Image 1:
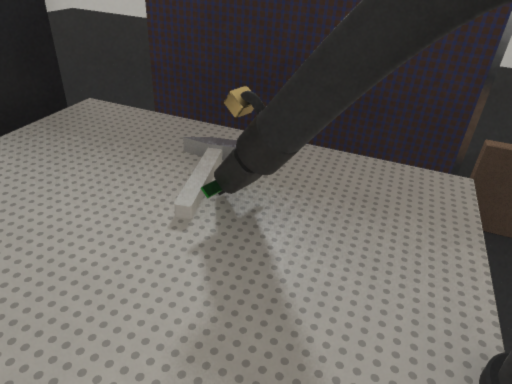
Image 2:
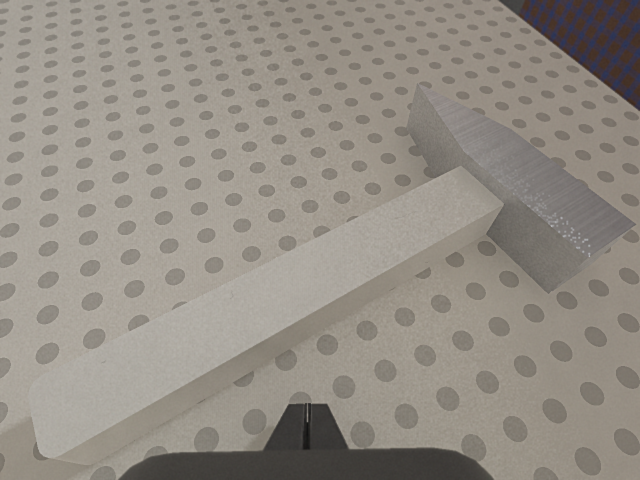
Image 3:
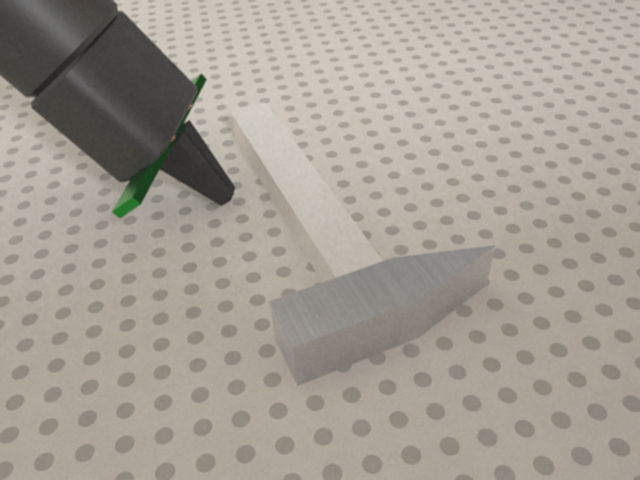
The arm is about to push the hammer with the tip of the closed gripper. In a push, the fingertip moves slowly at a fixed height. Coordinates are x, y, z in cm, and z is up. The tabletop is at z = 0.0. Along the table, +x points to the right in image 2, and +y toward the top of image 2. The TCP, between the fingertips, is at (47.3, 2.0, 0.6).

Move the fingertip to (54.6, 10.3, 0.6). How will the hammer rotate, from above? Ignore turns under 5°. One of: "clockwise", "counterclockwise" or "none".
clockwise
